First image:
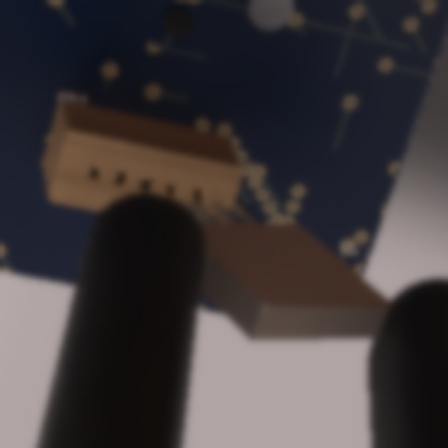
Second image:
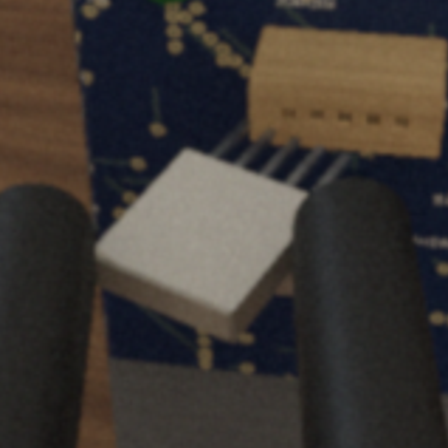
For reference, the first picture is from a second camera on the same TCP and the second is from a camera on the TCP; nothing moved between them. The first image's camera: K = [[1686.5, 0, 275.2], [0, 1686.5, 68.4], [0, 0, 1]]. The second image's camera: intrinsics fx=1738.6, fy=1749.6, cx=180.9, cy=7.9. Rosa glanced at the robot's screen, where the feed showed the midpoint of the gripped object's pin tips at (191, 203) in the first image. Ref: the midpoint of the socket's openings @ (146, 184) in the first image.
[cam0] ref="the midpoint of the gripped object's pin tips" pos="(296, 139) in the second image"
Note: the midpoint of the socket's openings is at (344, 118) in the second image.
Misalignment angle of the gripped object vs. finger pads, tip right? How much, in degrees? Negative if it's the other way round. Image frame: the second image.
31.4

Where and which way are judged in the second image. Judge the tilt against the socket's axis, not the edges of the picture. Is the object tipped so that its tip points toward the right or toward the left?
Its tip points toward the right.

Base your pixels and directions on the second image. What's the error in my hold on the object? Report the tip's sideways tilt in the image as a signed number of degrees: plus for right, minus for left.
21.2°

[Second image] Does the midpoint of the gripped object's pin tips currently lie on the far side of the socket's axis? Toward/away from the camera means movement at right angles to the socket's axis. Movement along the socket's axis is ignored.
yes

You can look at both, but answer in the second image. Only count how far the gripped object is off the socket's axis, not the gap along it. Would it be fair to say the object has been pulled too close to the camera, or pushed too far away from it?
pushed

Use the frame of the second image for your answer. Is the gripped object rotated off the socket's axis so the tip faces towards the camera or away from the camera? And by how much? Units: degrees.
towards, 4.2 degrees

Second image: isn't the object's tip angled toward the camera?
yes

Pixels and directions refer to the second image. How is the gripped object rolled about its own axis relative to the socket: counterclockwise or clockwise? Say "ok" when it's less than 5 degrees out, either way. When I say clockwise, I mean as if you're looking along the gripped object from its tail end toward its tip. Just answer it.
ok

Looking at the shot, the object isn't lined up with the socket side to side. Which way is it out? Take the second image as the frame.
Left

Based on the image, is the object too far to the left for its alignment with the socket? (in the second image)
Yes
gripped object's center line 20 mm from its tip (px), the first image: (308, 307)
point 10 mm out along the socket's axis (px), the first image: (160, 228)
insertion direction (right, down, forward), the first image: [-0.19, -0.33, 0.93]
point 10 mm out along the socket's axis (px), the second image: (331, 191)
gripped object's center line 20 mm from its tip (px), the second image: (177, 278)
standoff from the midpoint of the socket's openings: 3.2 mm
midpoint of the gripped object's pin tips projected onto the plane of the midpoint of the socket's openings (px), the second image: (301, 117)
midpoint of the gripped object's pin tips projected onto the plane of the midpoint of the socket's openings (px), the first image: (187, 189)

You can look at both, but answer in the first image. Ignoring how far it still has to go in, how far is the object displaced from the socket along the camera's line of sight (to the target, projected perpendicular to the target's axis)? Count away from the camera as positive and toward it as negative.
+1.9 mm

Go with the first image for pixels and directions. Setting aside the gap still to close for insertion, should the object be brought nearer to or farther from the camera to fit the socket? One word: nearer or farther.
nearer
